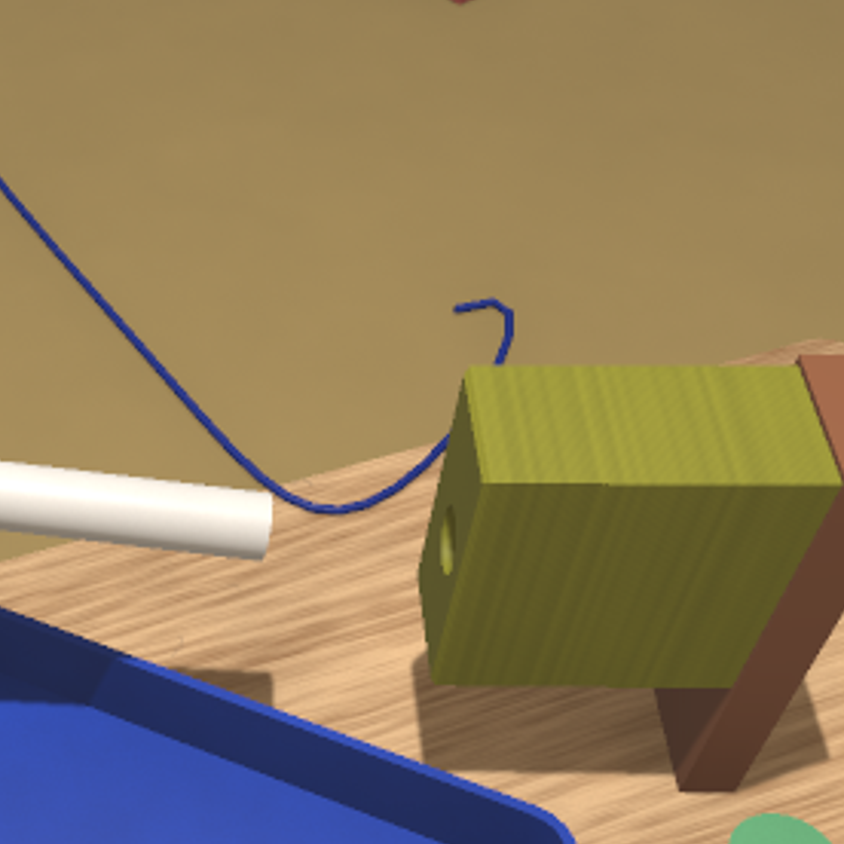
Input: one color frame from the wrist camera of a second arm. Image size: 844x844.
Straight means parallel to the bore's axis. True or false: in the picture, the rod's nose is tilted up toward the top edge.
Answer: False

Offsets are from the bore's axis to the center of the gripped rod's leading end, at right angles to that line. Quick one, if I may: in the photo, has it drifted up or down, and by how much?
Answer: Up, 2 mm

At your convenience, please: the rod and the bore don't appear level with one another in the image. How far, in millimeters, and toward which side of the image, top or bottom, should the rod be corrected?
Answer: Toward the bottom, 2 mm
